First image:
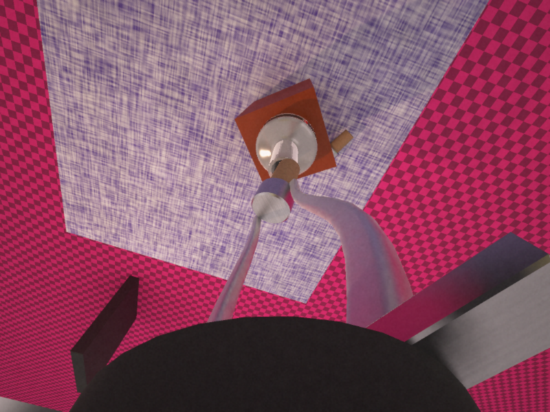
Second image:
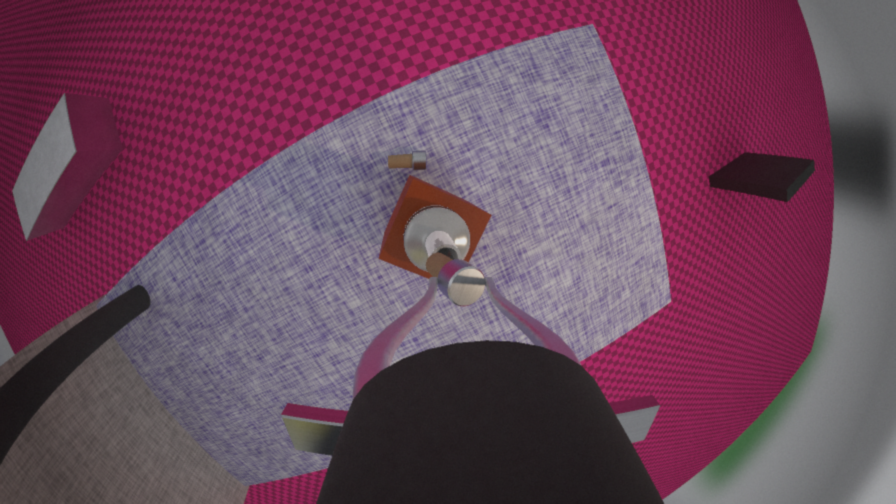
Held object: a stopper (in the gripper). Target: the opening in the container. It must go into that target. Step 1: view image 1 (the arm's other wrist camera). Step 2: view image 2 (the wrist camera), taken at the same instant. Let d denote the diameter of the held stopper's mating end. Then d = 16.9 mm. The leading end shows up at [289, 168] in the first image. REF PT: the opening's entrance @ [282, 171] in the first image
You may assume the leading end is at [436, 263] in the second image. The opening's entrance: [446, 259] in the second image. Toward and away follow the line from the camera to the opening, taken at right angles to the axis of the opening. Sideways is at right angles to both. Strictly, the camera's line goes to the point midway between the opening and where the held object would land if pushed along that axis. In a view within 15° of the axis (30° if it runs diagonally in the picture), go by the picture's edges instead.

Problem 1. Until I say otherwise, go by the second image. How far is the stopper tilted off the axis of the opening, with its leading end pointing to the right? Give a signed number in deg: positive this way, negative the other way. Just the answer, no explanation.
-15

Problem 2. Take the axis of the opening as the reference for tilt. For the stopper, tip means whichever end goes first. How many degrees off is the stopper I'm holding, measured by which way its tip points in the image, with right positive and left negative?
-15°

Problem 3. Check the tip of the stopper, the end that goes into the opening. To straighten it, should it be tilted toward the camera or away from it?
Away from it

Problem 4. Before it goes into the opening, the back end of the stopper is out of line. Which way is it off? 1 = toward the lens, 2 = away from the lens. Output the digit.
2

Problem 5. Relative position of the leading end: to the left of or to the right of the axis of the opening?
left

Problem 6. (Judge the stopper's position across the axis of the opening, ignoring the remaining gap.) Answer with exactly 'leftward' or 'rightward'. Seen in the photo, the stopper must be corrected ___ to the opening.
rightward

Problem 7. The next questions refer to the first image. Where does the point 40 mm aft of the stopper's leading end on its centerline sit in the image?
[272, 203]

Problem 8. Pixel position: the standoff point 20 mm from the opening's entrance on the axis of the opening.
[280, 182]

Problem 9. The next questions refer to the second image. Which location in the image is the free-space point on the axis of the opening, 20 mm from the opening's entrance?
[450, 268]

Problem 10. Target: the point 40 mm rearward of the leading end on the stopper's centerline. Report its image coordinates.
[463, 284]

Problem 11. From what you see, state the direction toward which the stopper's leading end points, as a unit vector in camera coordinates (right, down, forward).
[-0.41, -0.26, 0.87]

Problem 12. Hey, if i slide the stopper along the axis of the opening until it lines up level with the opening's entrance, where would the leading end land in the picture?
[435, 260]

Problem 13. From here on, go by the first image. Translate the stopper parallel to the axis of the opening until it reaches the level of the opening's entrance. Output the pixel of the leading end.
[289, 163]

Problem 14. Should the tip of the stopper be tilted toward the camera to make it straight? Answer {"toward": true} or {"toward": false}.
{"toward": false}

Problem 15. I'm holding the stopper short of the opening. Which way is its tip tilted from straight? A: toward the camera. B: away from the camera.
A
